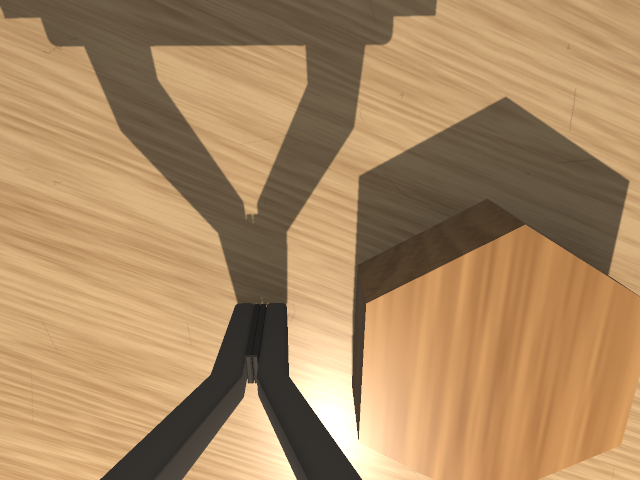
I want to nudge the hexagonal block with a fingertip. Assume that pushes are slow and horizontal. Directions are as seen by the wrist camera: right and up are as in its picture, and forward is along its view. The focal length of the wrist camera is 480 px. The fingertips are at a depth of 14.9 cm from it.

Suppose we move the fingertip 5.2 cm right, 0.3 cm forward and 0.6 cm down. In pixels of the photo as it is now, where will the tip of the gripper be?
[427, 335]

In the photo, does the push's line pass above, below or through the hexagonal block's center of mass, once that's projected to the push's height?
Through it

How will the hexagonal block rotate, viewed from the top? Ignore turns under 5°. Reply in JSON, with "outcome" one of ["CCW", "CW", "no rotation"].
{"outcome": "no rotation"}

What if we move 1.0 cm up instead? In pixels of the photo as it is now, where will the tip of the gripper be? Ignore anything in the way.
[261, 285]
